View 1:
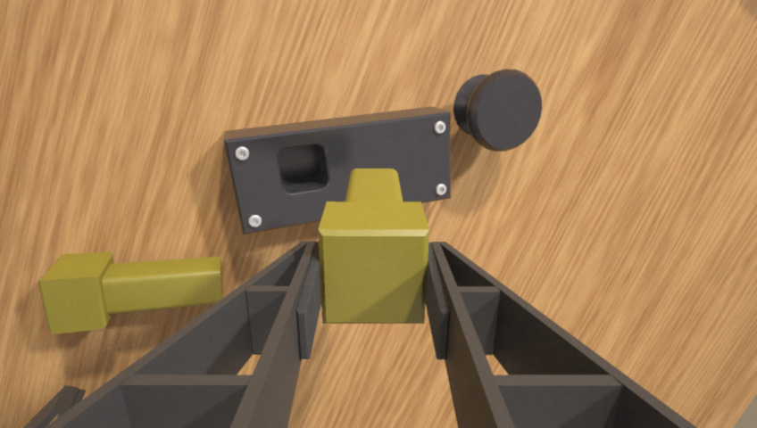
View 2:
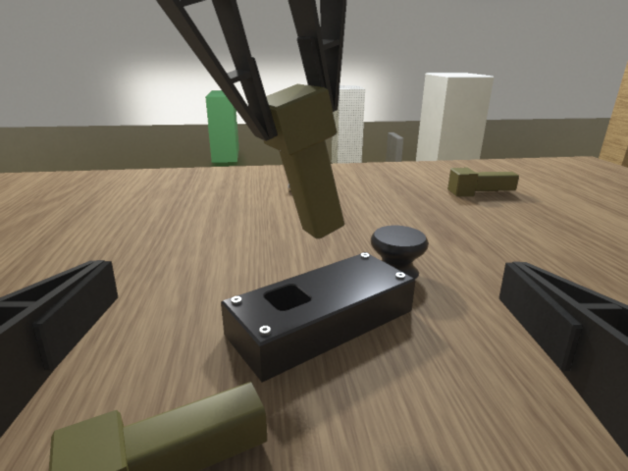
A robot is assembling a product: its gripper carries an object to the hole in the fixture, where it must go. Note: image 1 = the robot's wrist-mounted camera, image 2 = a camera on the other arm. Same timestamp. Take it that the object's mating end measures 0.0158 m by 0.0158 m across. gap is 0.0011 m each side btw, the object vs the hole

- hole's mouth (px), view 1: [304, 169]
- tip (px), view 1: [374, 191]
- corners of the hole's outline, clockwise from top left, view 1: [276, 150], [324, 143], [329, 188], [284, 195]
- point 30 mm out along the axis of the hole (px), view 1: [316, 192]
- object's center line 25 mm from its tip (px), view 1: [373, 218]
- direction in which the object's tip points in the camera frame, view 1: [-0.01, -0.35, 0.94]
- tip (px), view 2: [323, 226]
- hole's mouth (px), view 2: [287, 296]
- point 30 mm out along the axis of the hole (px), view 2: [285, 238]
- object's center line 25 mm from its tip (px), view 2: [310, 177]
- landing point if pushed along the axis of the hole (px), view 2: [322, 286]
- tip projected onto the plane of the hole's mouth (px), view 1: [351, 167]

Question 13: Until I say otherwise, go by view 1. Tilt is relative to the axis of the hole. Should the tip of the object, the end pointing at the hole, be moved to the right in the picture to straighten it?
No

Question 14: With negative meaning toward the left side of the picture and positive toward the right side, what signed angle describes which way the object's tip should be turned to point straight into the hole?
-16.3°

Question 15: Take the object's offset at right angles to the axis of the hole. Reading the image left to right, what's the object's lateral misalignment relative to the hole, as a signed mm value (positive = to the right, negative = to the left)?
+18.8 mm

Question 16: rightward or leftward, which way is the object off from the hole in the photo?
rightward

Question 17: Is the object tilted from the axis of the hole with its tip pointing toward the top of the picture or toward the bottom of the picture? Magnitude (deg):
0.0°
